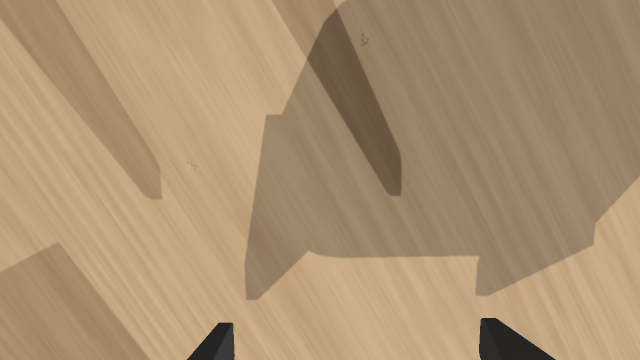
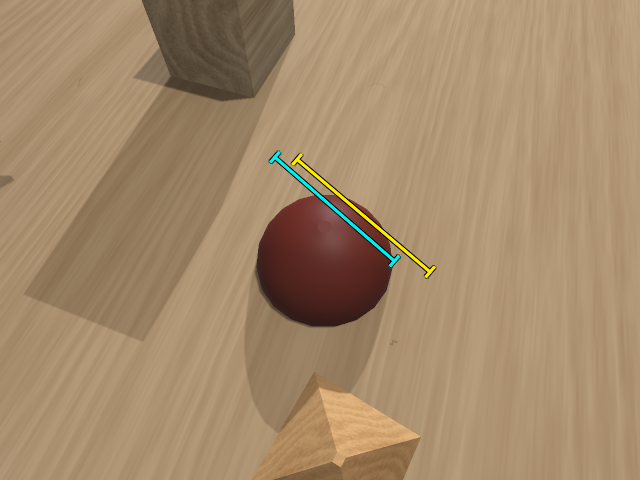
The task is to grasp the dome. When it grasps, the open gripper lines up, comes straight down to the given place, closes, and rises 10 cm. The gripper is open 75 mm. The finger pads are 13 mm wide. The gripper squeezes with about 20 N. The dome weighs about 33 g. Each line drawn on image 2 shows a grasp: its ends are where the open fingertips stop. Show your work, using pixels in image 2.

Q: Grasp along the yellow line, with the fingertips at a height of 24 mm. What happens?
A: Open fingertips: [297, 159] and [430, 271]
Way in: clear.
The fingers overlap it by 4 mm from their tips.
They meet a corner or a slope.
That's too steep for friction to hold.
Answer: It slips out as the fingers close.
